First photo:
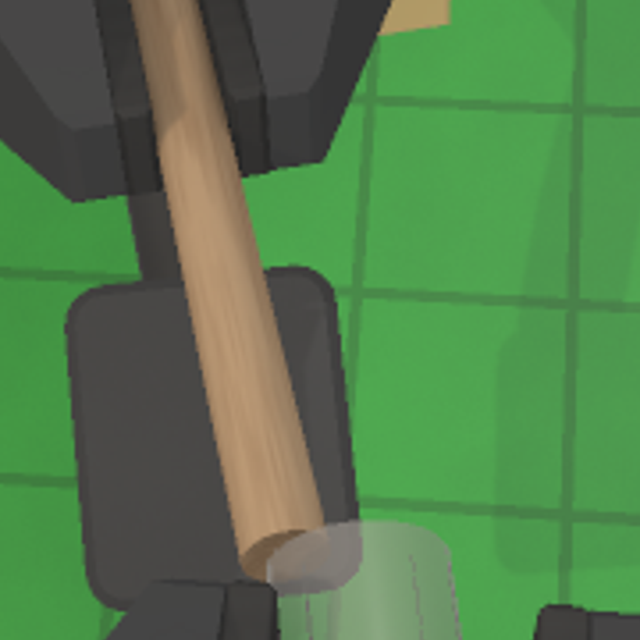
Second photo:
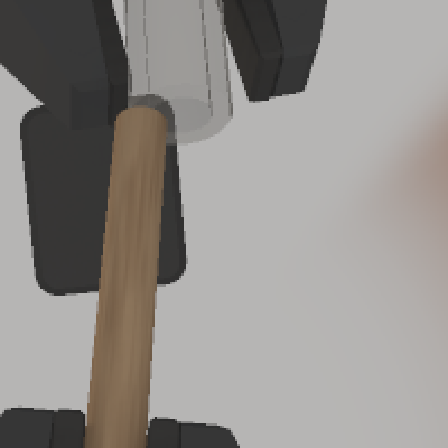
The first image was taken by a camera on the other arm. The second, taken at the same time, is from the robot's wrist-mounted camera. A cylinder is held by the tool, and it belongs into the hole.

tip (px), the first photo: [285, 556]
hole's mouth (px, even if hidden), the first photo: [357, 563]
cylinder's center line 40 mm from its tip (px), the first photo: [178, 73]
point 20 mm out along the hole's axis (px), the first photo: [323, 264]
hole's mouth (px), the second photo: [180, 115]
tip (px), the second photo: [141, 123]
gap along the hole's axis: 1 mm
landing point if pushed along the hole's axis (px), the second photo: [140, 117]
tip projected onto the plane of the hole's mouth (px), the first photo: [287, 568]
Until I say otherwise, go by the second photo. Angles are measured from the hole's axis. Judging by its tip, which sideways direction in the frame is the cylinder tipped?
Right
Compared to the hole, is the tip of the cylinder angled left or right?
Right.
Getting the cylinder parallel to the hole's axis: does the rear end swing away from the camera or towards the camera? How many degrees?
away, 7 degrees
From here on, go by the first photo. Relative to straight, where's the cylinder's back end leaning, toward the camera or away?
It's leaning away from the camera.
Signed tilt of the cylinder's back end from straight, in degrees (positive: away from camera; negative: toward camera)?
+6°
